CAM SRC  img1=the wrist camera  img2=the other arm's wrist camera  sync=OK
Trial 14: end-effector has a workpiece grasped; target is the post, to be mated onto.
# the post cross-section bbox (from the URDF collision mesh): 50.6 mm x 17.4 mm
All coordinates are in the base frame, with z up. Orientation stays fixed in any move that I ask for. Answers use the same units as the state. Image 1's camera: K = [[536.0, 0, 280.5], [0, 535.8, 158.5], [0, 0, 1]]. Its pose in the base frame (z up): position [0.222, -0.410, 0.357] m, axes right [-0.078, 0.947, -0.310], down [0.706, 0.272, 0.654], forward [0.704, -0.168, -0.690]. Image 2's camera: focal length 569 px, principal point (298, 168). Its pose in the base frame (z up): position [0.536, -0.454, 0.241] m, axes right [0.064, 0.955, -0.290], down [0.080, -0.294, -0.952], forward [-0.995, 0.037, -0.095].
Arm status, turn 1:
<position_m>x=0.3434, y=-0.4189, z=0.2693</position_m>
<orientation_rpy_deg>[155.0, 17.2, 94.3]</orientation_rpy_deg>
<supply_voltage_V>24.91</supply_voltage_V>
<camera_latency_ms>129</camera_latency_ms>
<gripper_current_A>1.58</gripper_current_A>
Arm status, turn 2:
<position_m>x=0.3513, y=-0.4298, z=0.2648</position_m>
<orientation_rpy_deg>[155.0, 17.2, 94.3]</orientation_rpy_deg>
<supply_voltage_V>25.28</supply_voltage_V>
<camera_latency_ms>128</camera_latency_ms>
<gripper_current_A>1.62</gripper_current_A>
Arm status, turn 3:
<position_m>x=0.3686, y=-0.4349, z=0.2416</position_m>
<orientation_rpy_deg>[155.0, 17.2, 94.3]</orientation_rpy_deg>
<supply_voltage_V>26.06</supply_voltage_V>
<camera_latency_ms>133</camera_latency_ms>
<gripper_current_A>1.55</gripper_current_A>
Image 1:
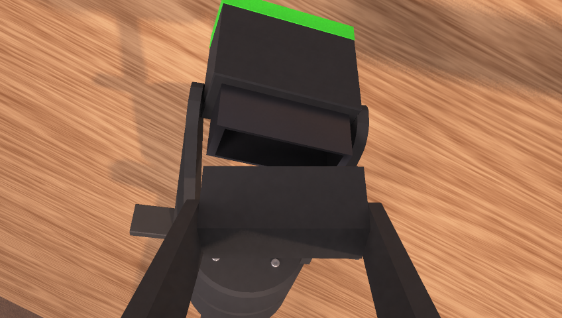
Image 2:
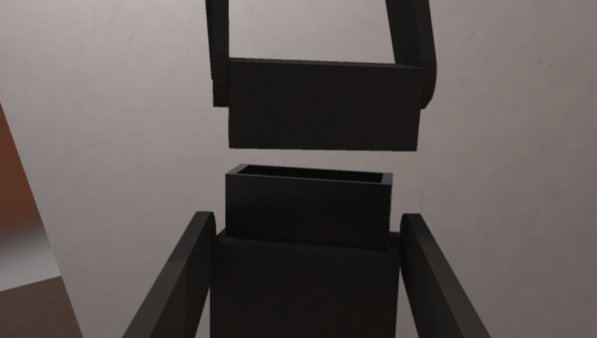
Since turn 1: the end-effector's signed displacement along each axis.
x=0.0252, y=-0.0160, z=-0.0277
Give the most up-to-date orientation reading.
[155.0, 17.2, 94.3]
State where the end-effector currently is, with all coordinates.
x=0.3686, y=-0.4349, z=0.2416
